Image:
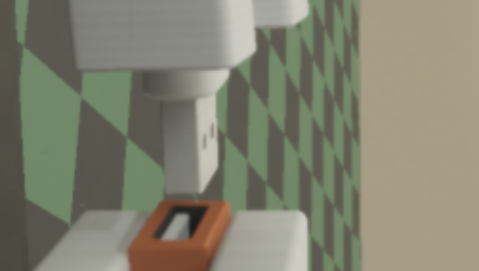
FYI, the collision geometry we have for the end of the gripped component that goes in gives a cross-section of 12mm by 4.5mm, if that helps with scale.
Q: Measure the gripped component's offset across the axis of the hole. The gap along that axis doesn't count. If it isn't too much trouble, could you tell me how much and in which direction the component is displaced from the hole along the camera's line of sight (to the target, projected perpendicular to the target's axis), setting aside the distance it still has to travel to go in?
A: 4 mm away from the camera

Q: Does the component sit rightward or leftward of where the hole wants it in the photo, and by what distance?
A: Rightward, 2 mm

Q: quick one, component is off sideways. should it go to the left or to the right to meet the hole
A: to the left
